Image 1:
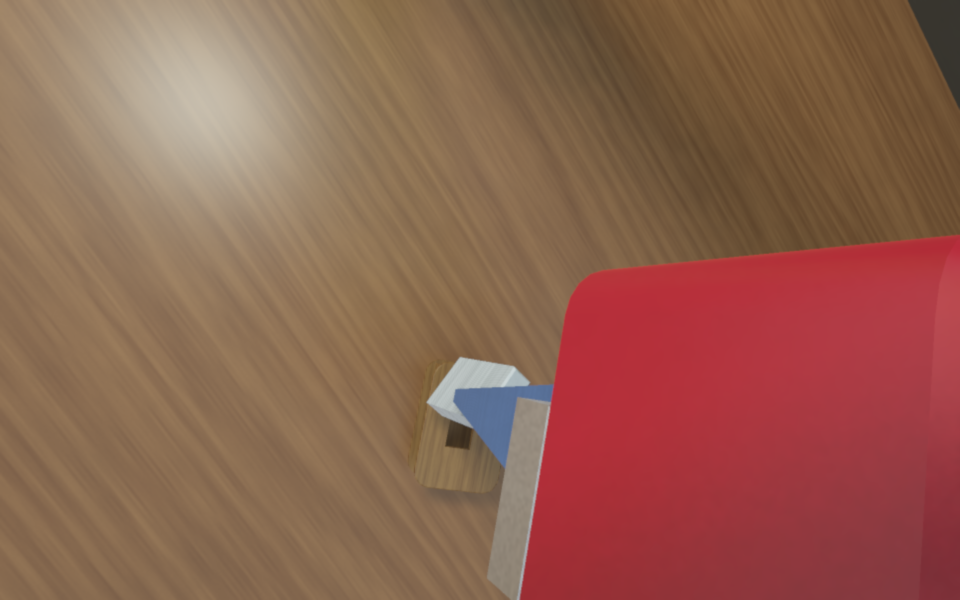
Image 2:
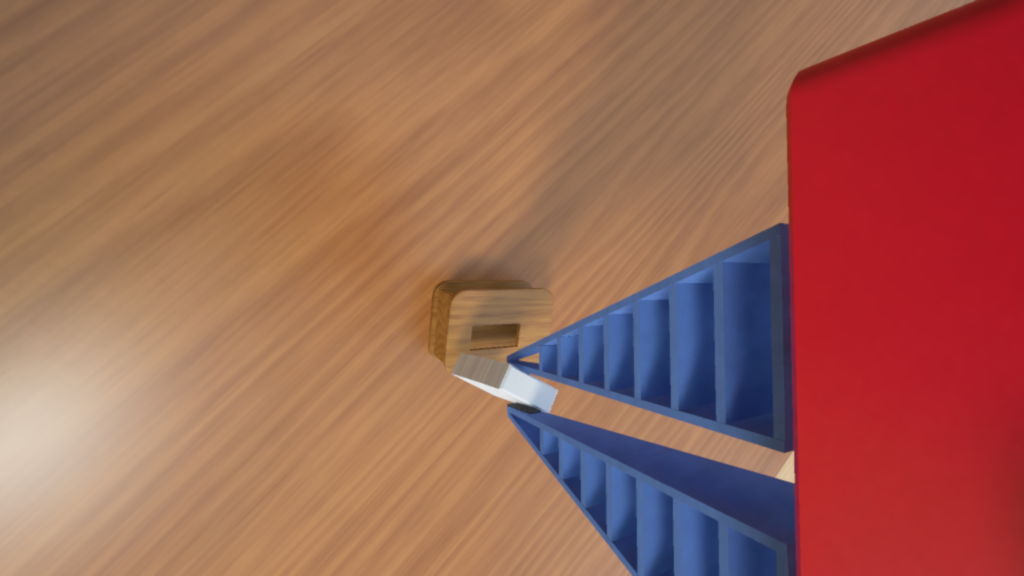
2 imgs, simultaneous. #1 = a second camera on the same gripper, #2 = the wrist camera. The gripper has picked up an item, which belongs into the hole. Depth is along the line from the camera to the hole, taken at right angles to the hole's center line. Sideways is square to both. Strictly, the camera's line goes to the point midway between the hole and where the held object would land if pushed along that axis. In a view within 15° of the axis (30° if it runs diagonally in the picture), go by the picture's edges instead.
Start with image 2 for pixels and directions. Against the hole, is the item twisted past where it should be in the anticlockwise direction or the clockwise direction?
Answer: clockwise

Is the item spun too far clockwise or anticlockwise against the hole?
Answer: clockwise

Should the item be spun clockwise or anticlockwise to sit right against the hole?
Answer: anticlockwise

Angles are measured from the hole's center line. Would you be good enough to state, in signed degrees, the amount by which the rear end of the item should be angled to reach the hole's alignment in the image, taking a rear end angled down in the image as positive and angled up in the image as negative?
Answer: +11°

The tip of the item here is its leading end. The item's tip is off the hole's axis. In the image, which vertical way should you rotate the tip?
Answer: Up

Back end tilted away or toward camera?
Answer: toward

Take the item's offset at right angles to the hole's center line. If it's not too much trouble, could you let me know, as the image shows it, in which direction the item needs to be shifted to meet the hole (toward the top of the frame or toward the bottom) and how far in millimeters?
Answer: Toward the top of the frame, 16.6 mm

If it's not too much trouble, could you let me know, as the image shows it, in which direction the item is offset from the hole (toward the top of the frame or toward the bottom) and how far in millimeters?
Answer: Toward the bottom of the frame, 16.6 mm

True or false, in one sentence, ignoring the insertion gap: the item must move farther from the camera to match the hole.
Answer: True, it must move farther from the camera.

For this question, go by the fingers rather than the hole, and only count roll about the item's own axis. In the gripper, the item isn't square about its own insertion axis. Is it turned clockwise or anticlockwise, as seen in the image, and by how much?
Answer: clockwise, 29°

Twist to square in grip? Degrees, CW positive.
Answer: -29°

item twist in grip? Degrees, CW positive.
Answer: +29°
